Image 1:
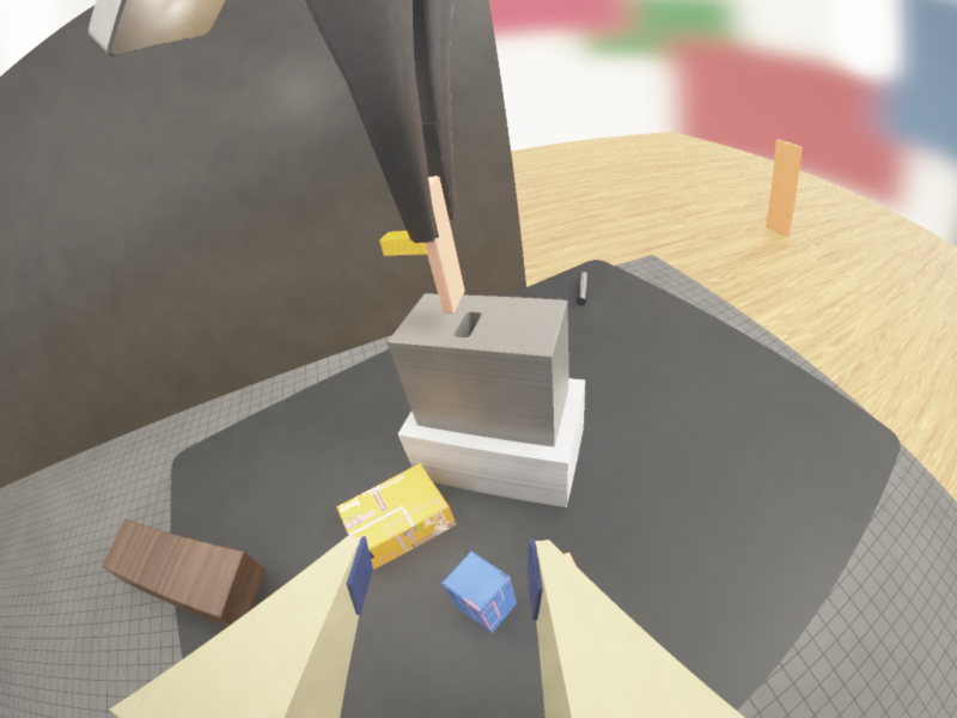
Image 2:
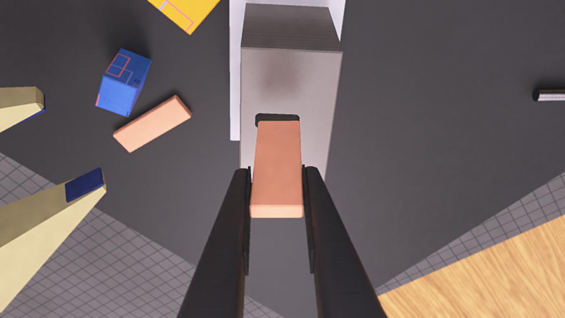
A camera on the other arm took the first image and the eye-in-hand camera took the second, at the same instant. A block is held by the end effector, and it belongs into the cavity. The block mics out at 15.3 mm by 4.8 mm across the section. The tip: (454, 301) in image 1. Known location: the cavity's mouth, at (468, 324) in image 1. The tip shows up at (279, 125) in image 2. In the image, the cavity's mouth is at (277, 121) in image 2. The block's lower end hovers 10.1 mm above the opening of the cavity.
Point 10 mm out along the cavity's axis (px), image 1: (463, 302)
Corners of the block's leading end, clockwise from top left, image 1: (454, 291), (463, 291), (453, 312), (444, 312)
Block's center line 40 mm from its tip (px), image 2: (277, 194)
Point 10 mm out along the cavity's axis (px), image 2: (277, 135)
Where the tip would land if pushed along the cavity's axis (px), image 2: (278, 112)
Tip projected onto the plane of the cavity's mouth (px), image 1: (458, 323)
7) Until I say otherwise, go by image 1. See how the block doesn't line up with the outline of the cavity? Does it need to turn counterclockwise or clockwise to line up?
clockwise
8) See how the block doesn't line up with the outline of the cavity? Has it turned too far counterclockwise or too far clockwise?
counterclockwise
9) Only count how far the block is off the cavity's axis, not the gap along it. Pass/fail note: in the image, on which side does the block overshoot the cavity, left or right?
Left
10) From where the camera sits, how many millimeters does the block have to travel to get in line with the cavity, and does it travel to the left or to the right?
3.6 mm, to the right
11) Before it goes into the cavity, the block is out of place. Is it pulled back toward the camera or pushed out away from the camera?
Pushed out
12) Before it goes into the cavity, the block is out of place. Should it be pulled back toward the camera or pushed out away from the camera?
Pulled back
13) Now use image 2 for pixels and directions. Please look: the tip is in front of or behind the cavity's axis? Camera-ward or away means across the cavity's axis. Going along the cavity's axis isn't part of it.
In front
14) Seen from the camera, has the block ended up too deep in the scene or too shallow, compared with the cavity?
Too shallow
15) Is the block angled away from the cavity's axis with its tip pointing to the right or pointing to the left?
Right
